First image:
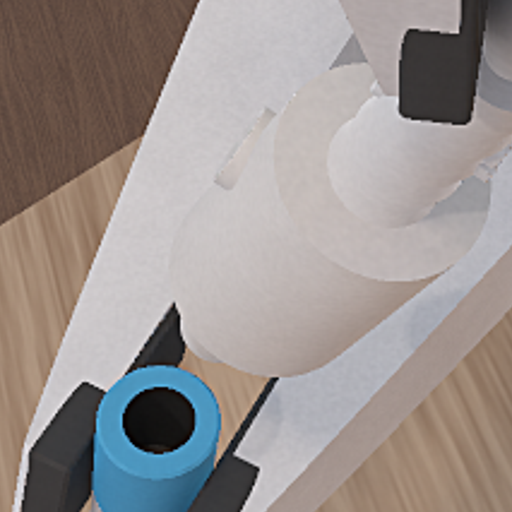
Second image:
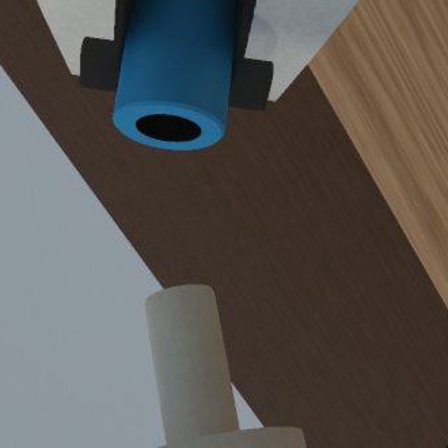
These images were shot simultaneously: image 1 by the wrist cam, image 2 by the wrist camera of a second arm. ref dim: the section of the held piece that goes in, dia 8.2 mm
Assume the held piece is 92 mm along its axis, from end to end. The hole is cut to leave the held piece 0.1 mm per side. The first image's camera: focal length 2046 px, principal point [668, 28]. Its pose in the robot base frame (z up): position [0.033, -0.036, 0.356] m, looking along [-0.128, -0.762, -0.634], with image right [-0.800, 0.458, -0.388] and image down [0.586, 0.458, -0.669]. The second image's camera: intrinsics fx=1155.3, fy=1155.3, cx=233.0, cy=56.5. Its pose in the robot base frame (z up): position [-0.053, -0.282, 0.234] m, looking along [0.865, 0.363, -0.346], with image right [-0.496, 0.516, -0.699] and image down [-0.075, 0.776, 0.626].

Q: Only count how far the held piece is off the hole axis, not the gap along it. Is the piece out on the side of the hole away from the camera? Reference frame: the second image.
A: No
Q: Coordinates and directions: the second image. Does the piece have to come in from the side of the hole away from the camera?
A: No
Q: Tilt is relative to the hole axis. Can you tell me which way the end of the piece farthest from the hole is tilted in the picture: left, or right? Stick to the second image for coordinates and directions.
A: Right
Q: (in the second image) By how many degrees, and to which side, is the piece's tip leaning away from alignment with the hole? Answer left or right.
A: 16.4 degrees, left
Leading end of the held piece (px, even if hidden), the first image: [215, 328]
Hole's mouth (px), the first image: [159, 420]
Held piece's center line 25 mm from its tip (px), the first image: [296, 252]
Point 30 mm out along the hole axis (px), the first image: [173, 306]
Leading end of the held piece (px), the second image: [178, 295]
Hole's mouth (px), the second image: [168, 128]
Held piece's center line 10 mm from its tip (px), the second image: [193, 382]
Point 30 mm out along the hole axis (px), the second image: [136, 366]
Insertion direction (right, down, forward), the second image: [0.10, -0.88, 0.46]
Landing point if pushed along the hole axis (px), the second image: [199, 121]
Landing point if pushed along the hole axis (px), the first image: [202, 409]
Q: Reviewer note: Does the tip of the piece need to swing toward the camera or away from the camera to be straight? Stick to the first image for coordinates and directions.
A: The tip needs to swing 5.7° toward the camera.
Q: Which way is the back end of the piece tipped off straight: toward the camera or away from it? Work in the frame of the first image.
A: The back end is tipped toward the camera.
